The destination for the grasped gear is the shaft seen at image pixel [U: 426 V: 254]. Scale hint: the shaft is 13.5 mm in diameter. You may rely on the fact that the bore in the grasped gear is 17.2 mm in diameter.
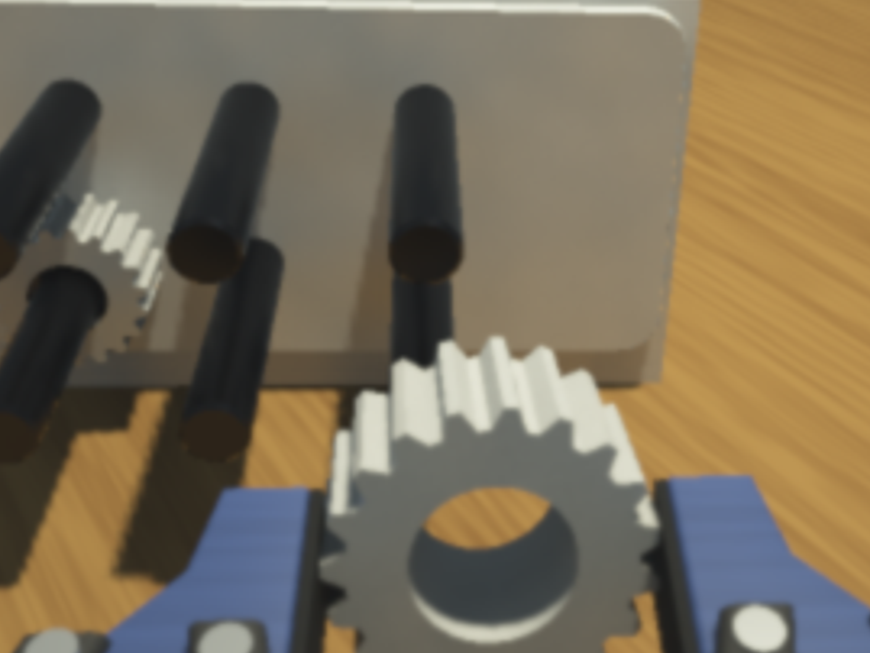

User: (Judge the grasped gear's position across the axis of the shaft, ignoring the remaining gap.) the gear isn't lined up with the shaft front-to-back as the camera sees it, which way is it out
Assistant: forward, toward the camera

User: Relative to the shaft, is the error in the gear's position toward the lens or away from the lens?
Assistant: Toward the lens

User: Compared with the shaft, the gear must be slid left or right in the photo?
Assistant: Left

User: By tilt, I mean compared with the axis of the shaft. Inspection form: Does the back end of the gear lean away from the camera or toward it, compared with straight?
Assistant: The back end leans 10° toward the camera.

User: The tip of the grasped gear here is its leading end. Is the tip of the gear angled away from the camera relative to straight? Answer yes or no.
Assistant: yes
